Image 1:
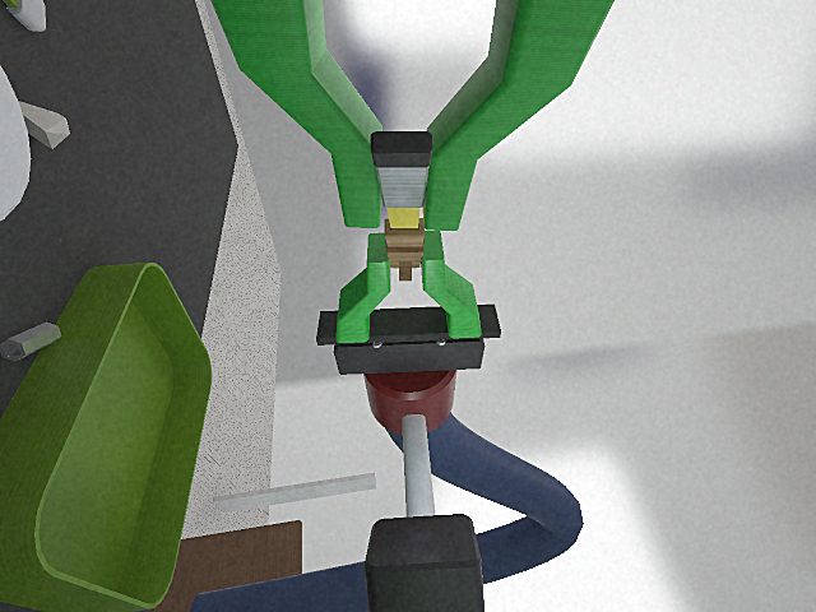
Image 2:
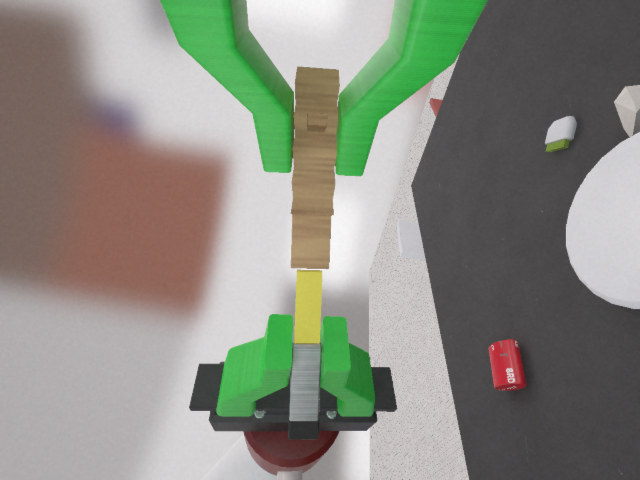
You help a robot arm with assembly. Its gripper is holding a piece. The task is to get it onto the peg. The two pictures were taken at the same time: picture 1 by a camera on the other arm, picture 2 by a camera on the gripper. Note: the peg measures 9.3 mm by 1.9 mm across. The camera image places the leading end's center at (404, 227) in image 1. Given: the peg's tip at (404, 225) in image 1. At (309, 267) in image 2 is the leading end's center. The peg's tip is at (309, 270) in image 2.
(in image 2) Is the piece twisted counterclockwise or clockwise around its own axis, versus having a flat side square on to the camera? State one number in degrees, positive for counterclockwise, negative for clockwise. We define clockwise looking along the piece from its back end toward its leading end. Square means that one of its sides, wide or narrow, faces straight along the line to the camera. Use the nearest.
3
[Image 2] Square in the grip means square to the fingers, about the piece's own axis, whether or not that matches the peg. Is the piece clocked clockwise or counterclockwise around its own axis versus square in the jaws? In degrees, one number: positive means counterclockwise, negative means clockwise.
2
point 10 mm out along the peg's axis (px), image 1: (404, 232)
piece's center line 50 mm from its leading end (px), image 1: (405, 252)
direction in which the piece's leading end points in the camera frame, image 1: [0.00, -0.04, -1.00]
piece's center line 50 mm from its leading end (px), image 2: (315, 125)
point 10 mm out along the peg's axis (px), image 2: (310, 242)
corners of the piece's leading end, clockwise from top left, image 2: (290, 265), (327, 266), (329, 269), (290, 268)
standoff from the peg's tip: 1.0 mm
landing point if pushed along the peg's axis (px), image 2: (309, 270)
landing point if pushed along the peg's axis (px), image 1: (404, 226)
